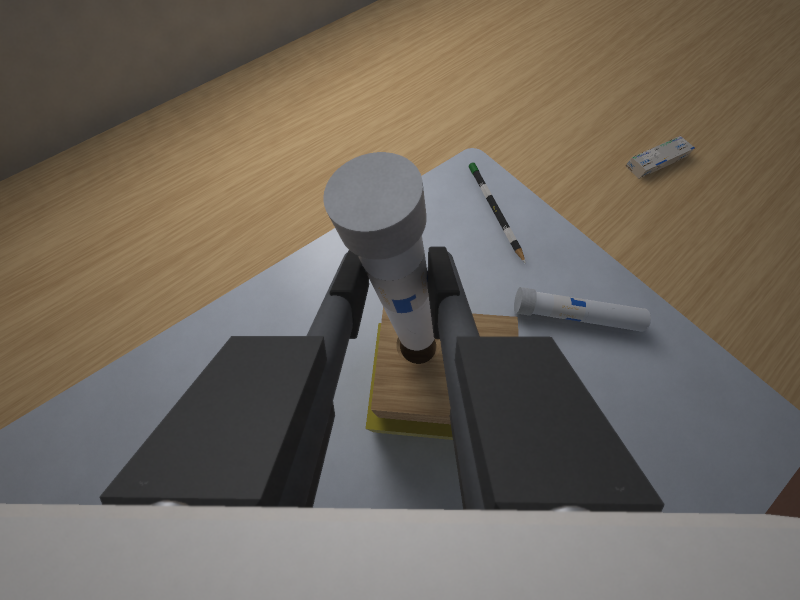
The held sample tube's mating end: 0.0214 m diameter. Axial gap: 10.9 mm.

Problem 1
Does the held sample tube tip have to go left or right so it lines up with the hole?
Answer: Right

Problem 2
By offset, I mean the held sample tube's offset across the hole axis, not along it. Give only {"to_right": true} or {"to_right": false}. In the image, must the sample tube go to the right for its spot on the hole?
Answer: {"to_right": true}

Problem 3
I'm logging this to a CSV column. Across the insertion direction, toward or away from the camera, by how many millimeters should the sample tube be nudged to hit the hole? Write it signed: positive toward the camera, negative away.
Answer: 3.8

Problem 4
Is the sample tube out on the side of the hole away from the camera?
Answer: Yes

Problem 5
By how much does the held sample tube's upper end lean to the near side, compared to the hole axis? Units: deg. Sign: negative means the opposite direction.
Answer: 1

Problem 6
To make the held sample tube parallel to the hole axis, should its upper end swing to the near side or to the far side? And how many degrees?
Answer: Far side, 1°

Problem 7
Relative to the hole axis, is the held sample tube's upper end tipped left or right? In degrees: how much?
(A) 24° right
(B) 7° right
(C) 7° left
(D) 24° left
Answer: C

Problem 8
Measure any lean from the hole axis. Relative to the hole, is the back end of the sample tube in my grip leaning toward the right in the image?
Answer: No
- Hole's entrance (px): (418, 344)
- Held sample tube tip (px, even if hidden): (417, 332)
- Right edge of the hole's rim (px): (436, 346)
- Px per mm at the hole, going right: 1.7
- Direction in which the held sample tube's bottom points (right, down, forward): [0.15, 0.41, 0.90]
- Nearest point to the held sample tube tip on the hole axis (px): (418, 339)
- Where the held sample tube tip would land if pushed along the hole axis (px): (416, 338)
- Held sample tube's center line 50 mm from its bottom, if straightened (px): (420, 295)
